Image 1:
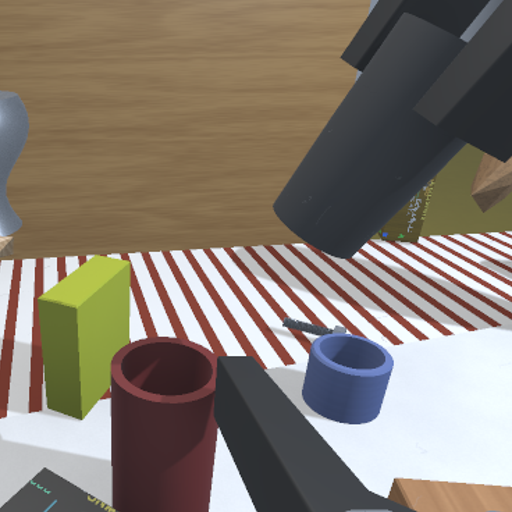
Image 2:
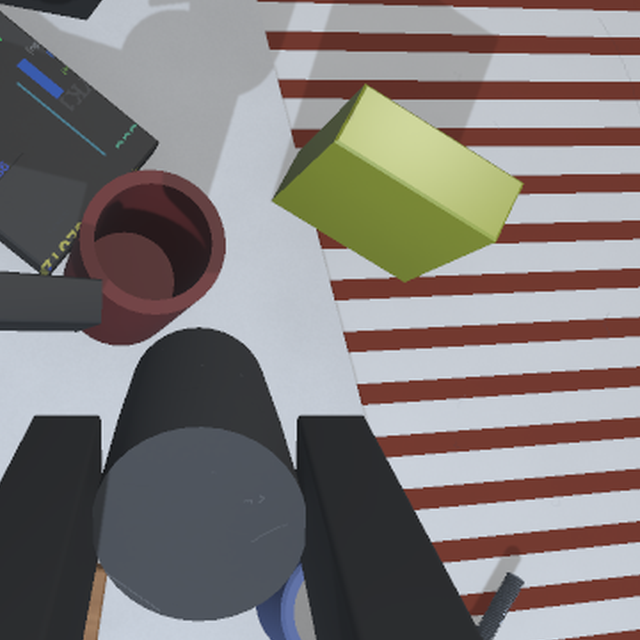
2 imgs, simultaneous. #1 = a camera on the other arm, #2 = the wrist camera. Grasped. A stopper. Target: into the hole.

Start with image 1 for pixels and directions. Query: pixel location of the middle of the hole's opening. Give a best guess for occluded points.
(166, 366)
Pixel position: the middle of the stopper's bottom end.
(312, 228)
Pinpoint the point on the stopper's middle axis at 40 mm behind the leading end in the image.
(454, 57)
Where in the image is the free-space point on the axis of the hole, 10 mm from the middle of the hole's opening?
(167, 333)
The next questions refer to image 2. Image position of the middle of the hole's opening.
(153, 241)
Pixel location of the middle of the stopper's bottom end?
(198, 391)
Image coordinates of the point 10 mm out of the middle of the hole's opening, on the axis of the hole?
(162, 229)
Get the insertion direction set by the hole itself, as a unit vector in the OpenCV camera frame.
[-0.20, 0.16, 0.97]
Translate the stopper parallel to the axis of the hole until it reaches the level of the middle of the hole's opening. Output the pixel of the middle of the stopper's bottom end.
(159, 405)
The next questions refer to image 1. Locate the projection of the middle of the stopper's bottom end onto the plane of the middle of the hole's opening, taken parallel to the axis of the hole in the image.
(288, 360)
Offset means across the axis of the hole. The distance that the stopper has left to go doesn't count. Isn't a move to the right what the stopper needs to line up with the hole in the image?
No
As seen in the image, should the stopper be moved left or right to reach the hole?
Left
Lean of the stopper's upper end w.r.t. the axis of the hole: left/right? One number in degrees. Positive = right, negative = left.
28
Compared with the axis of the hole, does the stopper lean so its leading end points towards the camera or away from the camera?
away
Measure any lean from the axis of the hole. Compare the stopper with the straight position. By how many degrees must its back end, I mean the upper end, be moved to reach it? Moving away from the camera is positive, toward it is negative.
+3°
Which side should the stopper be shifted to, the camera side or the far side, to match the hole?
The camera side, 11 mm.
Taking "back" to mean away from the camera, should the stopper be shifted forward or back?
forward
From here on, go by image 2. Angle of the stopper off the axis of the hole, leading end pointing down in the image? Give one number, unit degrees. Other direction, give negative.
-25
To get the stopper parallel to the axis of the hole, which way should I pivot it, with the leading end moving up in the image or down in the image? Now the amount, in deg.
down, 25°
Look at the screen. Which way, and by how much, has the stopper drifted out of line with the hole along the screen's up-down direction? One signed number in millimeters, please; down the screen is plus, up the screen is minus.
+32 mm
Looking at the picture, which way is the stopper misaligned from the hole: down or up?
Down
